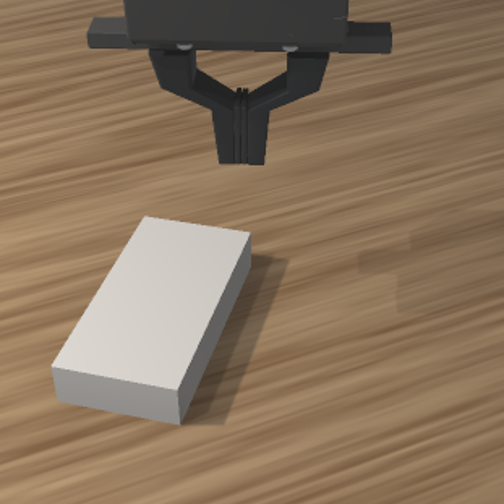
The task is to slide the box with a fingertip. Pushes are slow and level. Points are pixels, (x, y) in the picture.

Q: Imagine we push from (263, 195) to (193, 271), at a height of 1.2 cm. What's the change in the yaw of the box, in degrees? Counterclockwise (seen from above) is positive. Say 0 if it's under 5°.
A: 0
